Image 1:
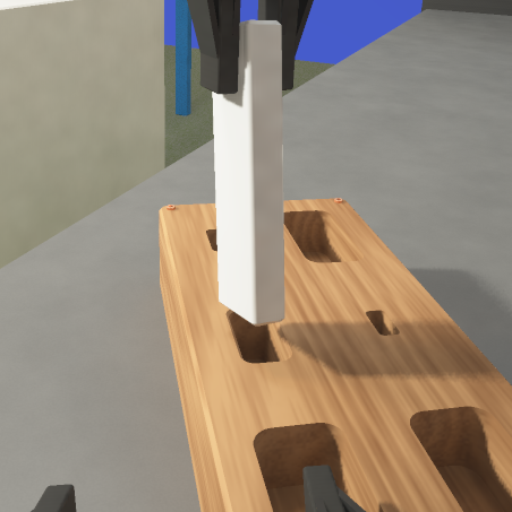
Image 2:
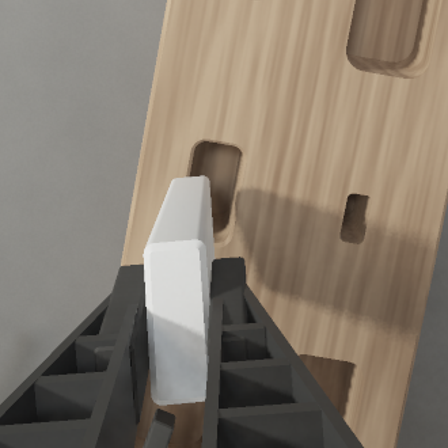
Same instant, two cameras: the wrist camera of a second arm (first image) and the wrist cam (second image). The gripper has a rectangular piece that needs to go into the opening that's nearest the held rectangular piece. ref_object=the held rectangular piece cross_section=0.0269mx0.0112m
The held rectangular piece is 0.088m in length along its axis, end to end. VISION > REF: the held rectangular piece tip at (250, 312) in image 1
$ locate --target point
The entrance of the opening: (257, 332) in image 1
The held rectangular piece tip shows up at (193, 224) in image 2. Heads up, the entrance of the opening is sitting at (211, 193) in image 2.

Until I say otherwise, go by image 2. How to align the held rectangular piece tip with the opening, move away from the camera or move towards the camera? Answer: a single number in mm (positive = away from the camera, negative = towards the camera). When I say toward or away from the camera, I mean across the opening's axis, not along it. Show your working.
Image 2: leading end at (193, 224), opening at (211, 193)
Image 1: leading end at (250, 312), opening at (257, 332)
Let g be the gap along the axis, d the offset away from image 2's camera, and s the offset to the right in image 2
s ≈ -4.5 mm
In image 2 it looks 8.9 mm out along the axis: 0.38 g + 0.93 d + 0.02 s = 8.9
In image 1 it looks 6.1 mm out along the axis: 0.83 g - 0.53 d + 0.18 s = 6.1
Solving: g = 11.5 mm, d = 5.0 mm
Final answer: -5.0

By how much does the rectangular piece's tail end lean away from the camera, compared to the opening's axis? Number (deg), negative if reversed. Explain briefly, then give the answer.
Leading end at (193, 224)
50 mm back along its center line: (186, 268)
If it were straight, that would be at (180, 322)
The difference has a component of 50.9 px towards the camera
At about 4.32 px/mm, that's 50.9 / 4.32 = 11.8 mm
Its tail end leans asin(11.8 / 50) = 14° that way, so its leading end points away from the camera
Final answer: -14

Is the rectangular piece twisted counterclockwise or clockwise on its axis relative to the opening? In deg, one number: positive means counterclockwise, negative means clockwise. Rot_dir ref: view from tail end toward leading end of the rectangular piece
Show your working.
Across its leading end, its midline runs from (177, 226) to (208, 223)
Matched to the opening, that would run from (177, 222) to (208, 227)
So it's rolled about 14° counterclockwise
Final answer: 14
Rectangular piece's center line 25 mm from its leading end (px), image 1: (248, 235)
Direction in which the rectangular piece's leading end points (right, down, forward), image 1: [0.02, 0.98, 0.18]
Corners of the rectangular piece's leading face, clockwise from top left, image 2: (175, 181), (205, 179), (211, 268), (180, 271)
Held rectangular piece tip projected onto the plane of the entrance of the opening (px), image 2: (195, 208)
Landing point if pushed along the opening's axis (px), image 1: (249, 342)

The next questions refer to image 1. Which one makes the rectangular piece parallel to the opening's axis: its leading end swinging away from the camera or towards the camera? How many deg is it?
13° away

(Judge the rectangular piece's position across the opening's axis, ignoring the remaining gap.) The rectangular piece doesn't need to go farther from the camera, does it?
Yes, it does.

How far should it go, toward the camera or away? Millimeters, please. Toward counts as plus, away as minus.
-6.2 mm
